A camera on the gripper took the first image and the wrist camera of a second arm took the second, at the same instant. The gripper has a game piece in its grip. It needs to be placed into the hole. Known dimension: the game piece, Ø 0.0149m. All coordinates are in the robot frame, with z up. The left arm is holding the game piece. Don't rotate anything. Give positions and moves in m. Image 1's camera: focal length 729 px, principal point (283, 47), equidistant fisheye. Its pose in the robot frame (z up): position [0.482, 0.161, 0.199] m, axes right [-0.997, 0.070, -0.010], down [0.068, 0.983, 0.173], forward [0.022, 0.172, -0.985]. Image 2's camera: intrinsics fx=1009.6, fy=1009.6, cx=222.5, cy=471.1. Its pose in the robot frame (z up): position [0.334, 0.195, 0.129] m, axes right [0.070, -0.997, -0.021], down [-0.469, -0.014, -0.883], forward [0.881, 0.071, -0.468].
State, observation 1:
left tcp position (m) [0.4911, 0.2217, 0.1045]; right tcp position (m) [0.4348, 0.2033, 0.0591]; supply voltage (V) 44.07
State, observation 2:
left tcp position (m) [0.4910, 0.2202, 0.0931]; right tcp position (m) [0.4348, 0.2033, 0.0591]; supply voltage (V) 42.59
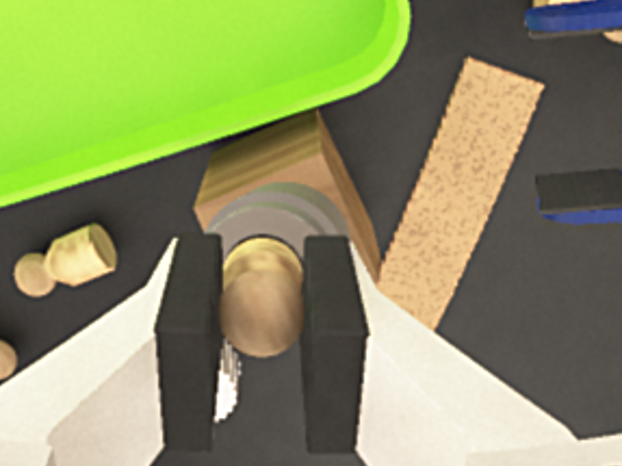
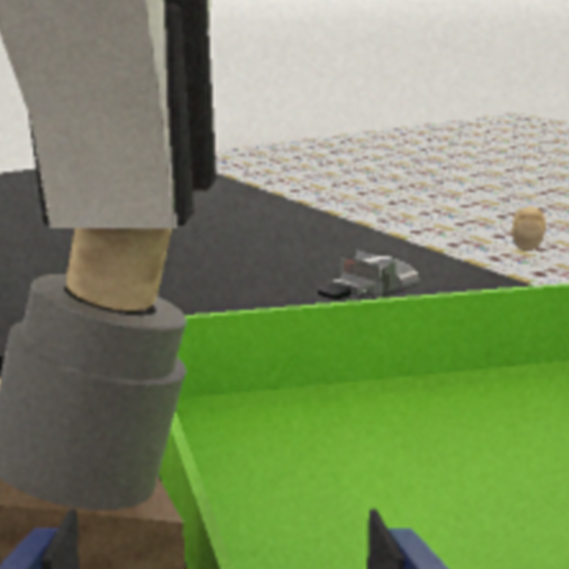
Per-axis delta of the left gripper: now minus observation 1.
[-0.0001, -0.0015, -0.0114]
